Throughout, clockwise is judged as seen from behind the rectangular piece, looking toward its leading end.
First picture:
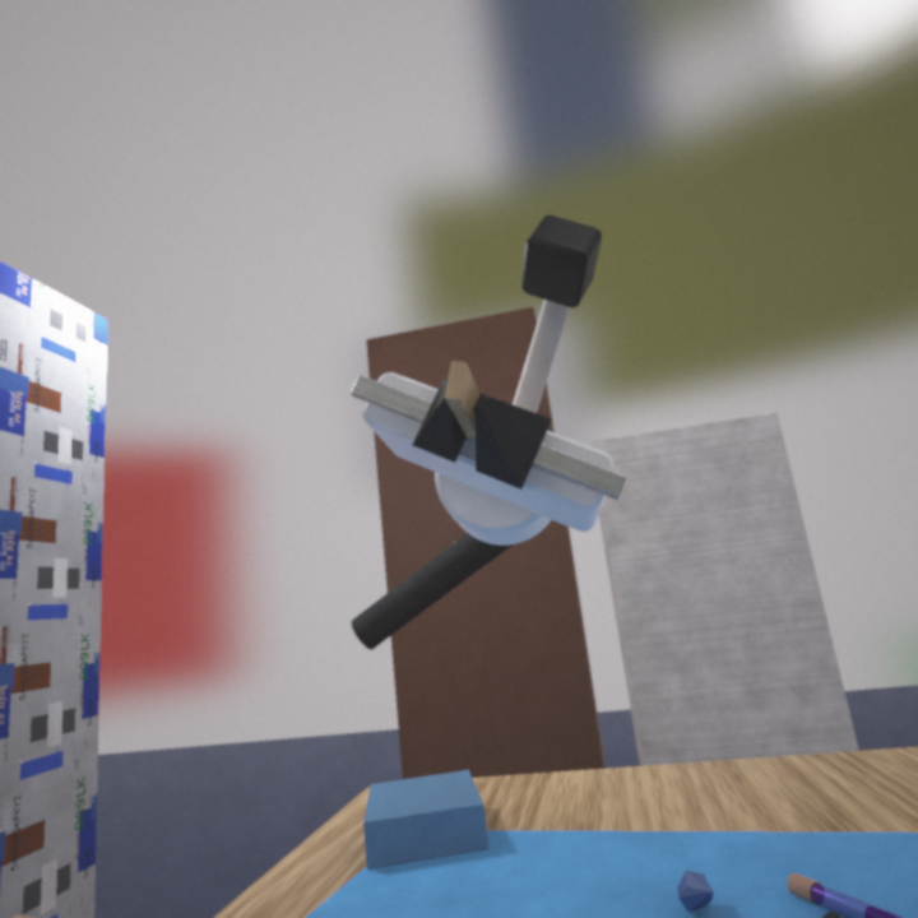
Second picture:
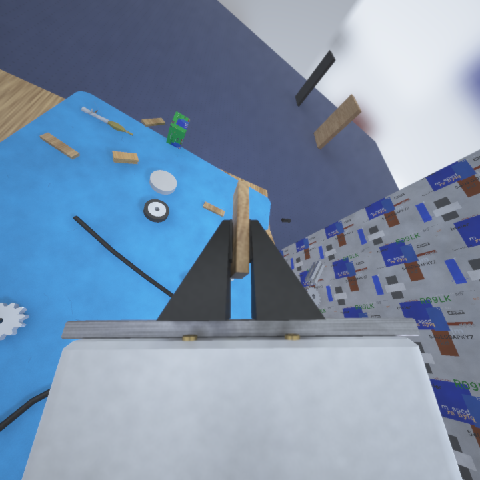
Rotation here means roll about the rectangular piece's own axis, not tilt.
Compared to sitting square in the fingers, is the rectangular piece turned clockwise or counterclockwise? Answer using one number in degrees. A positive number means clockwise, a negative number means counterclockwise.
14
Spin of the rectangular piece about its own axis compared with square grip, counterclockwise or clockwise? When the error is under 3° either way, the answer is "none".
Clockwise
